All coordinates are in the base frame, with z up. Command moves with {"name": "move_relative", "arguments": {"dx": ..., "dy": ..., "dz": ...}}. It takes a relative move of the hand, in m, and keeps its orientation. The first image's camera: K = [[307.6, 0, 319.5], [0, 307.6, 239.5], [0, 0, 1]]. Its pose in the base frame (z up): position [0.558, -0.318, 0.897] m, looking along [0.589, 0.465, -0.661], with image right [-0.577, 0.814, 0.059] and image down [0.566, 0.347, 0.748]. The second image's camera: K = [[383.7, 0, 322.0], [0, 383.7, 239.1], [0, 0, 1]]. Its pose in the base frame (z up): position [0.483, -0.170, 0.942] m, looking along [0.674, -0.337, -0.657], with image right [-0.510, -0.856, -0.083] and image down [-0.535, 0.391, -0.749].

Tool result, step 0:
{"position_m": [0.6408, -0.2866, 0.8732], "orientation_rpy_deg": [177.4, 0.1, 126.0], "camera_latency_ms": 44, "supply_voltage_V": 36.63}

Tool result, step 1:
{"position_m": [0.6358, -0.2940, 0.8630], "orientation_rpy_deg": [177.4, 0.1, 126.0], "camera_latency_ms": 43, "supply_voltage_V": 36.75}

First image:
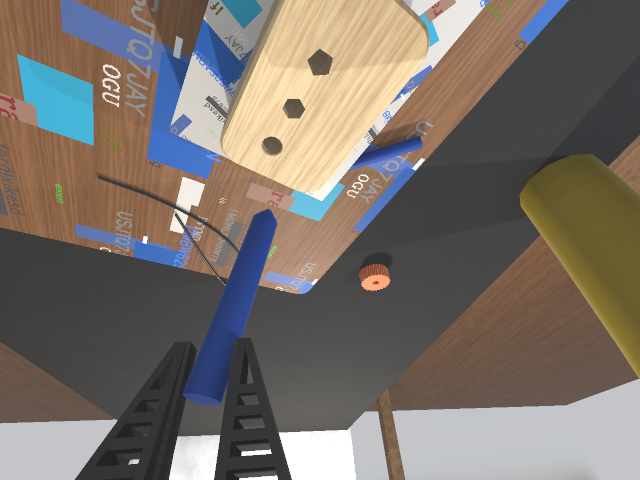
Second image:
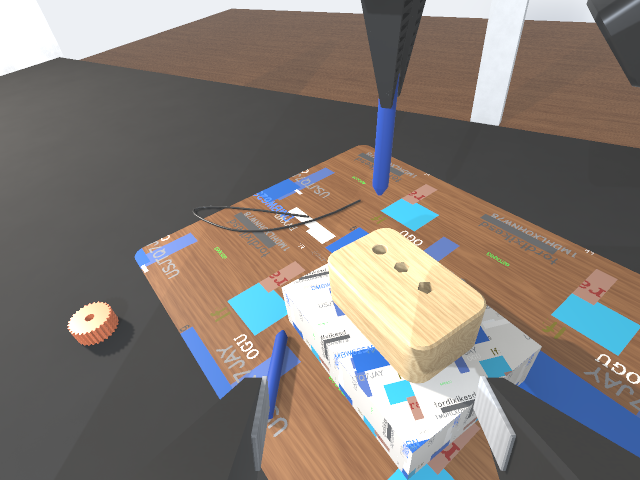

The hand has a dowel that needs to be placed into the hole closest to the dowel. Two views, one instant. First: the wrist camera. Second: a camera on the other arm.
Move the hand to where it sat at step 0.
{"name": "move_relative", "arguments": {"dx": 0.0050, "dy": 0.0074, "dz": 0.0102}}
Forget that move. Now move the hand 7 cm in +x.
{"name": "move_relative", "arguments": {"dx": 0.0700, "dy": 0.0000, "dz": 0.0000}}
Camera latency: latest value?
43 ms
